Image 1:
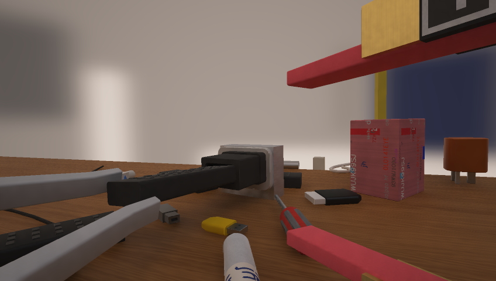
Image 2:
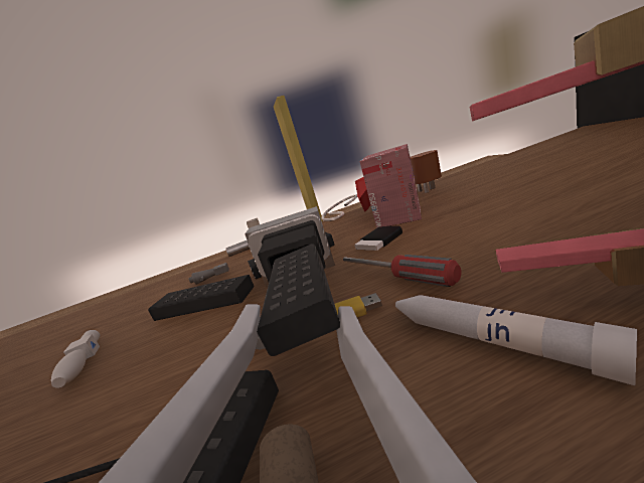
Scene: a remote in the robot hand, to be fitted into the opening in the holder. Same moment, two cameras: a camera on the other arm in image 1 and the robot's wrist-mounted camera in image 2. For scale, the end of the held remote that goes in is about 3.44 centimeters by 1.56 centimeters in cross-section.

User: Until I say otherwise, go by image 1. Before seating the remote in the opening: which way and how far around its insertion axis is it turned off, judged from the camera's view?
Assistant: counterclockwise 5°
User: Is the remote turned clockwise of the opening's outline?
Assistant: No.
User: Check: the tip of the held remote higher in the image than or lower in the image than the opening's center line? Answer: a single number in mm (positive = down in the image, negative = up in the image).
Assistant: 1.0
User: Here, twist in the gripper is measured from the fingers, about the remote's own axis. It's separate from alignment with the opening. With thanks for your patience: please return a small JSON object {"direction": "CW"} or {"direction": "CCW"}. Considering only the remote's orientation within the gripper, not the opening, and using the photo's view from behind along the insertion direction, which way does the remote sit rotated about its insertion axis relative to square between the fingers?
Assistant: {"direction": "CCW"}
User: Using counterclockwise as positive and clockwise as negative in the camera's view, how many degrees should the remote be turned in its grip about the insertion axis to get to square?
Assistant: -26°
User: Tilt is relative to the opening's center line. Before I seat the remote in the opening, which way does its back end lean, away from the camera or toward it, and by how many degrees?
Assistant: Toward the camera, by 3 degrees.
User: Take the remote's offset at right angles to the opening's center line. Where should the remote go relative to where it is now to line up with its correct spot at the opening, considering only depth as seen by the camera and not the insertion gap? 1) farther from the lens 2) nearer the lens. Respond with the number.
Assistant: 1
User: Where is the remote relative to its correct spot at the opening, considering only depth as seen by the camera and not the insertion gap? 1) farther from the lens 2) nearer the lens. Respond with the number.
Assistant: 2
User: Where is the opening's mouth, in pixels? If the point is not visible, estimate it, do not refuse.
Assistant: (219,173)
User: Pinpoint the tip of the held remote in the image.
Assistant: (221,173)
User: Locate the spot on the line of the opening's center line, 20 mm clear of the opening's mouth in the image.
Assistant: (205,176)
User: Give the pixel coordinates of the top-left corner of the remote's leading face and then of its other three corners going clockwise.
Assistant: (206,166), (235,165), (236,181), (208,181)
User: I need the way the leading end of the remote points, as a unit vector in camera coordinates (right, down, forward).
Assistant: [0.51, -0.01, 0.86]
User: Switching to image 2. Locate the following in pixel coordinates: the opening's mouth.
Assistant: (292,261)
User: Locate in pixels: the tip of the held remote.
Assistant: (297,260)
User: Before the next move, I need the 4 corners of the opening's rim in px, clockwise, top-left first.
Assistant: (267,258), (310,245), (316,263), (274,276)
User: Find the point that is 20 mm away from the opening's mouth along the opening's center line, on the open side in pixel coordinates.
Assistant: (291,270)
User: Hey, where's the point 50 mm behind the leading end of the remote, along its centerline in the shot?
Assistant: (298,283)
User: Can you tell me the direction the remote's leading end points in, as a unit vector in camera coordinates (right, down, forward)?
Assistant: [-0.09, -0.22, 0.97]
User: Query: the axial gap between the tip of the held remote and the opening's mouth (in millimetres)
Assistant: 3.3 mm
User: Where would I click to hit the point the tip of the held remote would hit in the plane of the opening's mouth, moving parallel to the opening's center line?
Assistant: (297,258)
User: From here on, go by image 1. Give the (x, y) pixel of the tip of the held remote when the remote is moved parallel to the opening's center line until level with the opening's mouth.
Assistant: (223,173)
